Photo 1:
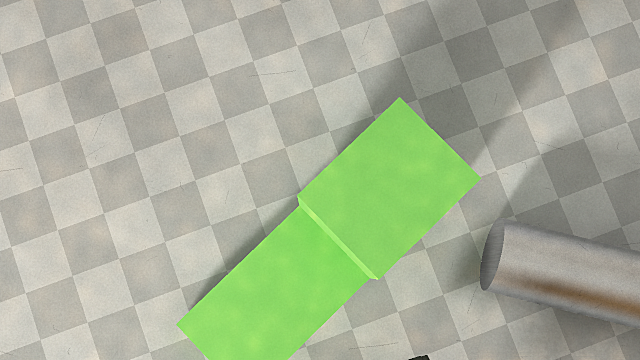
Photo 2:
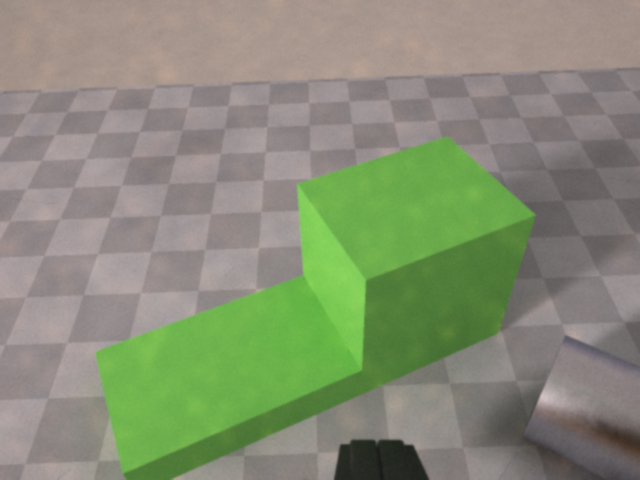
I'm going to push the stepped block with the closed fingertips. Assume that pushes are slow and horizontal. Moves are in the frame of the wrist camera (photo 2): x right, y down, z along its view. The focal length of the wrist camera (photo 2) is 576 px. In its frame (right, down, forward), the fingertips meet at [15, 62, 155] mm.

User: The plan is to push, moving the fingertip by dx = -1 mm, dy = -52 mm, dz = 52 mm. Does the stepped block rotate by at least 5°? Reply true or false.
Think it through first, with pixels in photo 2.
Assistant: The push goes from [376, 470] to [360, 269].
In photo 2, it goes mostly up.
The center of mass is at [360, 291]. Projected to the push's height, it's at [360, 273].
The push's line passes through the center of mass.
Pushing up, through the center of mass, slides it with almost no turn.
Answer: false
